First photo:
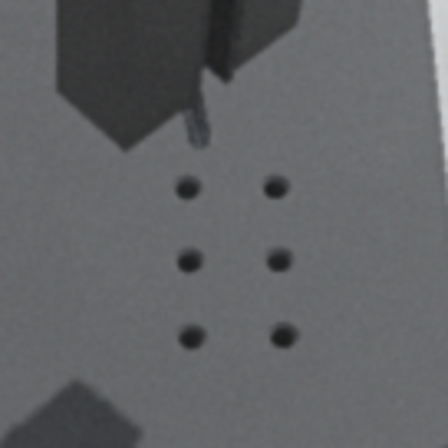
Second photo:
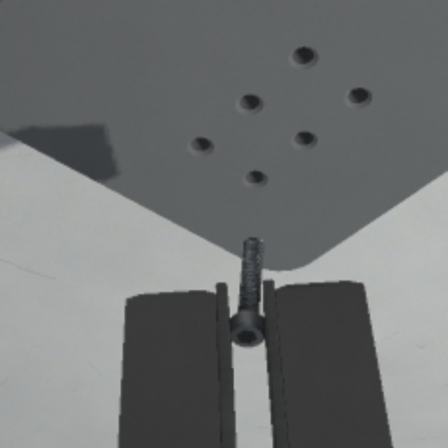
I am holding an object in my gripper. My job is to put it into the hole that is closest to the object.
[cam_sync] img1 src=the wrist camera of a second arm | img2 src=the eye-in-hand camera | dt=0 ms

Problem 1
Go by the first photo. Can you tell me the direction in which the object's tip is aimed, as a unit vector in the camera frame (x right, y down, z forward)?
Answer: [0.13, 0.51, 0.85]
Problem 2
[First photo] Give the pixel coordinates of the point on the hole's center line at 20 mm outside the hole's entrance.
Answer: (190, 169)
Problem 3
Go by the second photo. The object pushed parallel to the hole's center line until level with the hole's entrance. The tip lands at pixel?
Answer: (248, 114)
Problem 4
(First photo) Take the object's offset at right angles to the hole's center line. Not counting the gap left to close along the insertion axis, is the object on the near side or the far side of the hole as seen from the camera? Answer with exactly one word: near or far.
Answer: near
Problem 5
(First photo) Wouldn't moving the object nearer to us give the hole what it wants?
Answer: No
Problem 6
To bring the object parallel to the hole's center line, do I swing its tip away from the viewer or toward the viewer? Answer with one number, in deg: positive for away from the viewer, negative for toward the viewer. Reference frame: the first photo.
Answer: 4
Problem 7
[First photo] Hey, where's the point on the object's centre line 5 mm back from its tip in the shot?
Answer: (194, 113)
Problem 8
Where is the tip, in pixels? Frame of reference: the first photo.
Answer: (200, 141)
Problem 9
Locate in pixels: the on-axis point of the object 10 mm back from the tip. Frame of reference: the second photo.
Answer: (250, 293)
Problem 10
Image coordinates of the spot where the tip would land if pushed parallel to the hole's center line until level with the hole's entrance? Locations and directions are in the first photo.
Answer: (198, 270)
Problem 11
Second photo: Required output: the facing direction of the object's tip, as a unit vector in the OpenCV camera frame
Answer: [0.04, -0.59, 0.80]
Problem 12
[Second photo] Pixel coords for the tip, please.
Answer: (253, 243)
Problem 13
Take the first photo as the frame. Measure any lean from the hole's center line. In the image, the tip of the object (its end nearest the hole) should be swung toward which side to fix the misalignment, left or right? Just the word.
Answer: left
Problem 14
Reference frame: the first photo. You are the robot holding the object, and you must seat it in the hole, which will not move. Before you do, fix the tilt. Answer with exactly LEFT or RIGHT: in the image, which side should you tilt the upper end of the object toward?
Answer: RIGHT
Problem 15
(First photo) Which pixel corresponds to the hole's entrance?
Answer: (188, 260)
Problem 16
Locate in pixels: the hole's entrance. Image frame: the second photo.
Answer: (249, 104)
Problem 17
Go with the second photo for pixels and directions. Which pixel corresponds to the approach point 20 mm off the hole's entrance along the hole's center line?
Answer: (253, 193)
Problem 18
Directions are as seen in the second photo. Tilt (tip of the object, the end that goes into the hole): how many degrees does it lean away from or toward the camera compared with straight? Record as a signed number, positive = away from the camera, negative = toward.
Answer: 9°
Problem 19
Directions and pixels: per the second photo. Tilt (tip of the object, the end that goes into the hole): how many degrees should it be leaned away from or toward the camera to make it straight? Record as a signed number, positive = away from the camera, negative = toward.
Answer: -9°
